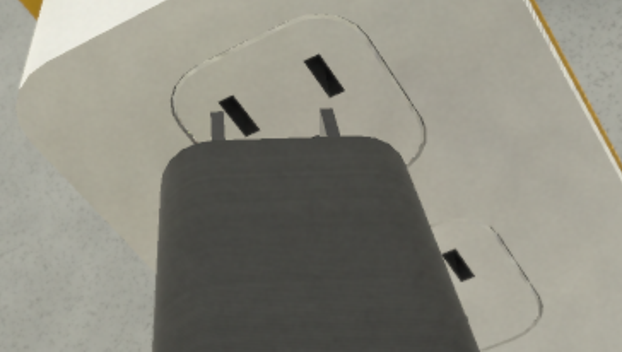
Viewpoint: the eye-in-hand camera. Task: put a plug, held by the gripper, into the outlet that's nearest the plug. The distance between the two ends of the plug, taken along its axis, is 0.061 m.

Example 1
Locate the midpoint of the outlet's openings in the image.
[300, 122]

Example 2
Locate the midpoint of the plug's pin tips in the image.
[271, 170]

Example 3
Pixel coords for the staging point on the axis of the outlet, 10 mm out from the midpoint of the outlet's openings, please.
[306, 176]

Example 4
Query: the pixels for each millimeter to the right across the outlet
7.6

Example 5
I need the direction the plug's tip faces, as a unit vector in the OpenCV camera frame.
[-0.05, -0.31, 0.95]

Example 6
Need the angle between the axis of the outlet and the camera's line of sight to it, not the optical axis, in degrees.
42°

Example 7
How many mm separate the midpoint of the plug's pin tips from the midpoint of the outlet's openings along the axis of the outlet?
12 mm

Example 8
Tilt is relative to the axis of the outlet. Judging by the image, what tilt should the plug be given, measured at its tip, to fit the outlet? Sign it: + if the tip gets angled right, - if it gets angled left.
3°

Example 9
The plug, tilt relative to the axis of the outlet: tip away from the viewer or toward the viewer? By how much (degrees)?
away, 12°

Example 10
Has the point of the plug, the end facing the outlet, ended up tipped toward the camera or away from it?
Away from it

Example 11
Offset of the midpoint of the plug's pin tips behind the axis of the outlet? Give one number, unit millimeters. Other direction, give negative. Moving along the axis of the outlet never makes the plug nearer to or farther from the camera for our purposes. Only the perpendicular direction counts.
-4

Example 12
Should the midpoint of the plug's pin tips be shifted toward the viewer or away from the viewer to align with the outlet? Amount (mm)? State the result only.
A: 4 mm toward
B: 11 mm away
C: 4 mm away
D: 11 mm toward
C

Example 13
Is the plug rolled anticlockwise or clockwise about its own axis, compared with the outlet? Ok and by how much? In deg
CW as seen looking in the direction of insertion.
clockwise, 31°
